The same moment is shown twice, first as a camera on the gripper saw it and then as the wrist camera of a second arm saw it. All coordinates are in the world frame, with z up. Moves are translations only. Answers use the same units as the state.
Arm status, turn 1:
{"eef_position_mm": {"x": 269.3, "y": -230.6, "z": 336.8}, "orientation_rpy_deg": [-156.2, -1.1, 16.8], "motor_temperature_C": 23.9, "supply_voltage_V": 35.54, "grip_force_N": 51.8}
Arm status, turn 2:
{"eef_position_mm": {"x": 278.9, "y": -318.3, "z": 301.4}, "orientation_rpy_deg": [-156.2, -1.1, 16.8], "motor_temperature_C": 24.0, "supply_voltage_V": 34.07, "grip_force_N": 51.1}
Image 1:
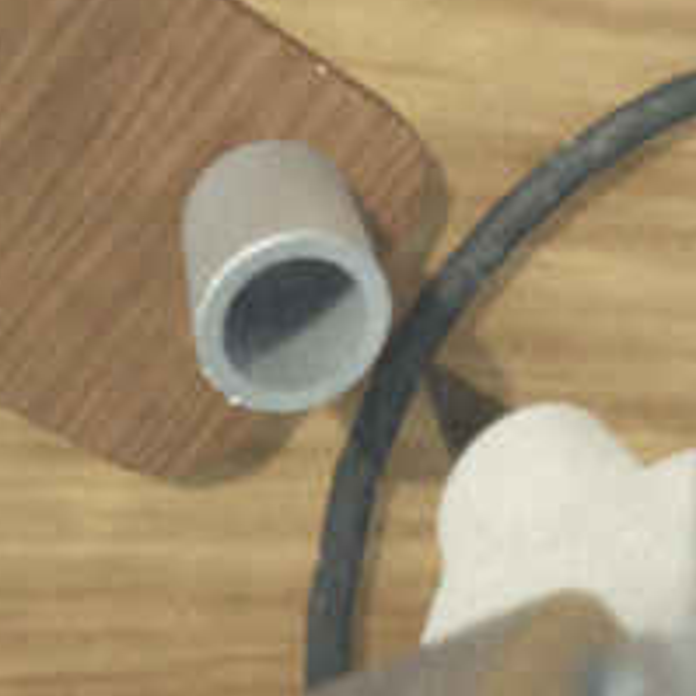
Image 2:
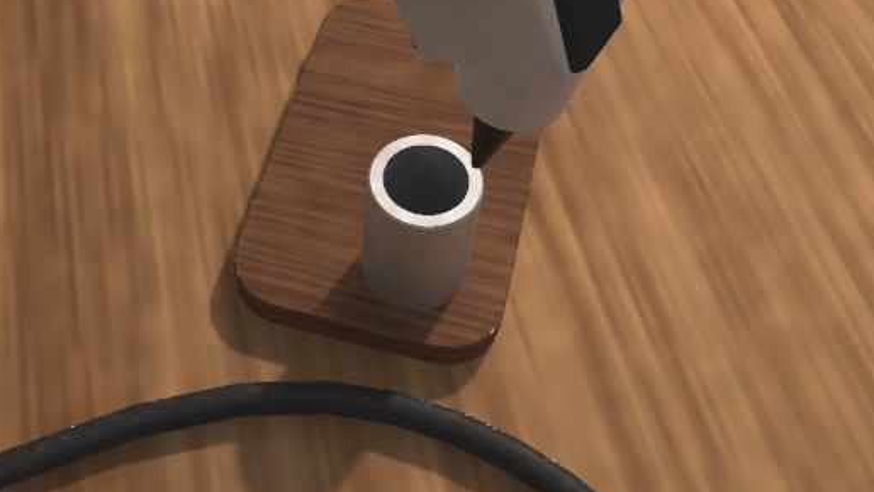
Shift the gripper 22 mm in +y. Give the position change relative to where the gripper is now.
{"x": 0.0, "y": 22.0, "z": 0.0}

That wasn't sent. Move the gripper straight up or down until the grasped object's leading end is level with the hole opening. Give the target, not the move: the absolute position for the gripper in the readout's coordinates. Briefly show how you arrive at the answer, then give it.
Now at {"x": 278.9, "y": -318.3, "z": 301.4}
Move by {"x": 0.0, "y": 0.0, "z": -16.0}
x: 278.9 + 0.0 = 278.9
y: -318.3 + 0.0 = -318.3
z: 301.4 - 16.0 = 285.4
So: {"x": 278.9, "y": -318.3, "z": 285.4}
